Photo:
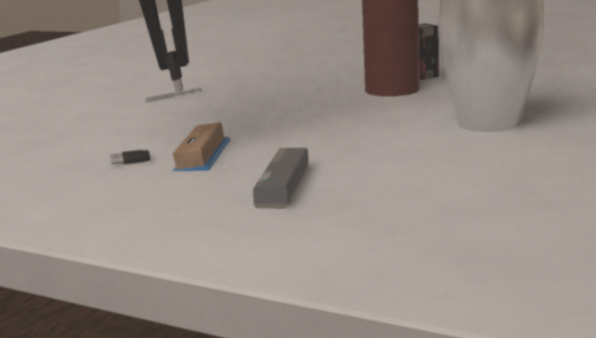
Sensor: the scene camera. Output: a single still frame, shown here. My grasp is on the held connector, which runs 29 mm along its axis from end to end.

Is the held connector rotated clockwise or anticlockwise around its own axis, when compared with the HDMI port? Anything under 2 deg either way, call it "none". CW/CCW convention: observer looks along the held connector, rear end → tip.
anticlockwise
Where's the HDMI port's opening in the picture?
[191, 140]
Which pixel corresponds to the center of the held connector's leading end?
[179, 90]
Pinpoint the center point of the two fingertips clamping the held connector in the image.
[174, 67]
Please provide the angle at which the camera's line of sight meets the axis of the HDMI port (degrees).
77 deg
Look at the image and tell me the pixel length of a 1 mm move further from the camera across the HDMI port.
0.3
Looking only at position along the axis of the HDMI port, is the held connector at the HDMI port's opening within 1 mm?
no
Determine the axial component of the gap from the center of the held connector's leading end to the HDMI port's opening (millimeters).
35.5 mm
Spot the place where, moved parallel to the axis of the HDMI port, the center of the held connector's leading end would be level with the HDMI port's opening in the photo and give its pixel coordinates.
[189, 137]
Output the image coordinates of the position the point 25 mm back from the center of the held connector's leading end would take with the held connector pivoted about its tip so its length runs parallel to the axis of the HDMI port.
[172, 57]
